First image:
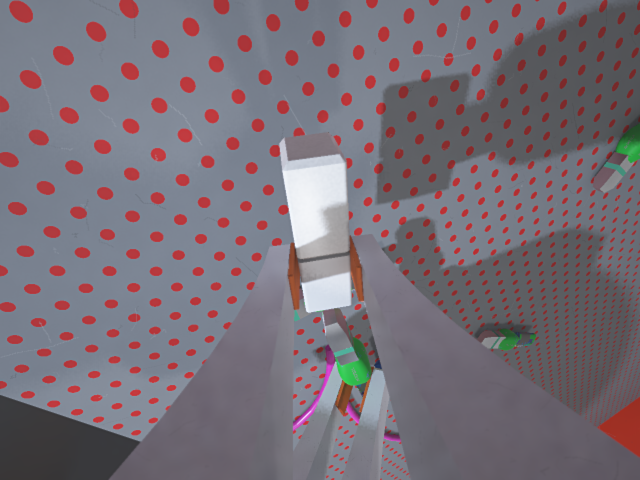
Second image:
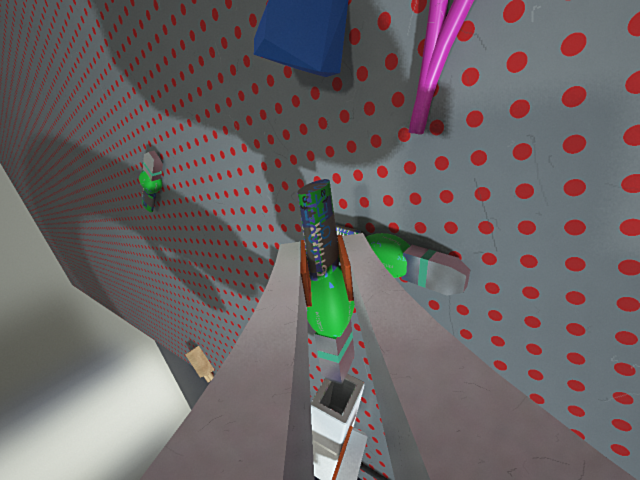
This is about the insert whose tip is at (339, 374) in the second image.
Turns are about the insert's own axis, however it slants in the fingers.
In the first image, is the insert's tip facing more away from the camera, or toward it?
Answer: toward

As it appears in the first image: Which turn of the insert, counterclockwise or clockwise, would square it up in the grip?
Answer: clockwise

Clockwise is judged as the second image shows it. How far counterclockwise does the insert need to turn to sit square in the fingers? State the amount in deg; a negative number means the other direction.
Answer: 29.8

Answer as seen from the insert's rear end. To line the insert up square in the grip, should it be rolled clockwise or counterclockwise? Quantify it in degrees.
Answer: counterclockwise, 29.8°
